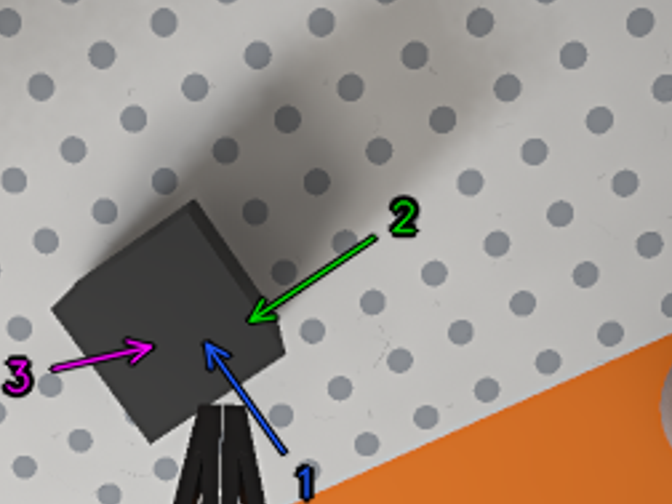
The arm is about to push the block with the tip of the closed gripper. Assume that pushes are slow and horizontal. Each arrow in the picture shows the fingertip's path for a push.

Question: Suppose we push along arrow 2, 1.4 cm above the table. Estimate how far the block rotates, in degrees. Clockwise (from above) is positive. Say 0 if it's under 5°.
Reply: 26
